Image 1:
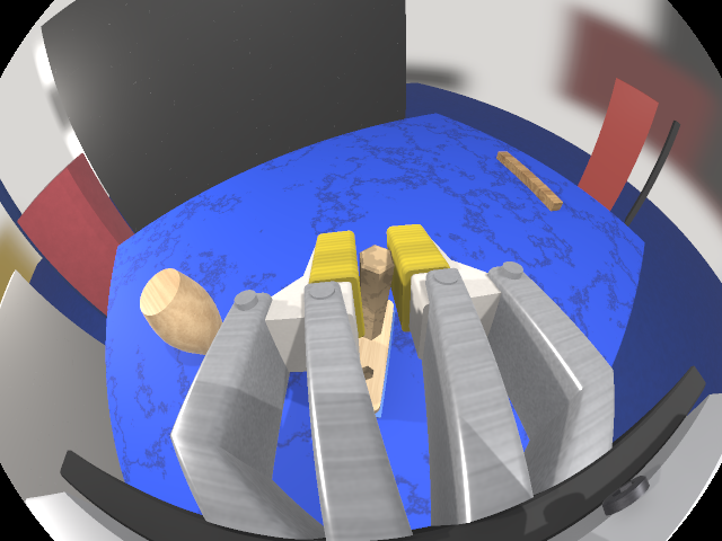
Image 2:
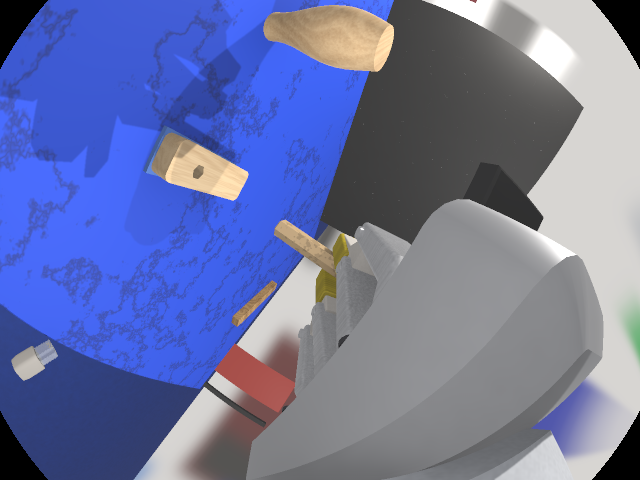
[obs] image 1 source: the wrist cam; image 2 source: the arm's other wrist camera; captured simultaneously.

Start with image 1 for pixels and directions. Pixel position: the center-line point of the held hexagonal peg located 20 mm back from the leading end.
[372, 307]

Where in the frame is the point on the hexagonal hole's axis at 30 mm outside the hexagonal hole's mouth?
[364, 358]

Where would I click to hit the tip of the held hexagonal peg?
[369, 330]

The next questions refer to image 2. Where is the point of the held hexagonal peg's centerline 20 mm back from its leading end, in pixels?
[310, 248]

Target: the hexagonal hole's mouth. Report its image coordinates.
[198, 172]

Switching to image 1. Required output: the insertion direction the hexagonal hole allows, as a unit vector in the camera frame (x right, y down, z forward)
[0.06, 0.62, 0.78]

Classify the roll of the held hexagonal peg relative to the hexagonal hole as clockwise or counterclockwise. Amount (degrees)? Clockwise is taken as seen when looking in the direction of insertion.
15° counterclockwise

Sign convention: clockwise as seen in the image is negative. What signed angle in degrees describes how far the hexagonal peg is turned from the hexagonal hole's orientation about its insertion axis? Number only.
15

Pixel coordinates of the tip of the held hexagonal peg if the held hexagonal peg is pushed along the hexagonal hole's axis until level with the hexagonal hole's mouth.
[372, 372]

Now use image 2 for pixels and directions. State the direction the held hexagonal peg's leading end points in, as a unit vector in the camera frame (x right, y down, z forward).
[-0.82, -0.55, 0.17]

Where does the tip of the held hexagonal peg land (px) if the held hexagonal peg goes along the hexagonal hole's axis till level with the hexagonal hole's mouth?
[196, 177]

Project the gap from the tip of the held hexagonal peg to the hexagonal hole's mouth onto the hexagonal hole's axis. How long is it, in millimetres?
66.3 mm

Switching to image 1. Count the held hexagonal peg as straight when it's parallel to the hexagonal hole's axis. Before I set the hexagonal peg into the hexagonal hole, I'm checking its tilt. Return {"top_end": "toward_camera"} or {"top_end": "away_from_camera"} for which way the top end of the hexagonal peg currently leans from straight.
{"top_end": "toward_camera"}

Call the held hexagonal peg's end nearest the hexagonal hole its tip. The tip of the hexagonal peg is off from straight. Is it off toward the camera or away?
away

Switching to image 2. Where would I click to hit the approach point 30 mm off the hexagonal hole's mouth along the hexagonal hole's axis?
[230, 190]

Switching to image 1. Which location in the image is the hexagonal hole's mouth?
[366, 372]

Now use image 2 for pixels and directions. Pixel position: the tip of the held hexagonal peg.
[278, 226]

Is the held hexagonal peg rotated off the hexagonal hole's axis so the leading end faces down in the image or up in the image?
Up

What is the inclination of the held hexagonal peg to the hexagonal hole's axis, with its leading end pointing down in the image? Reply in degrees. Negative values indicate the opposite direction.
-4
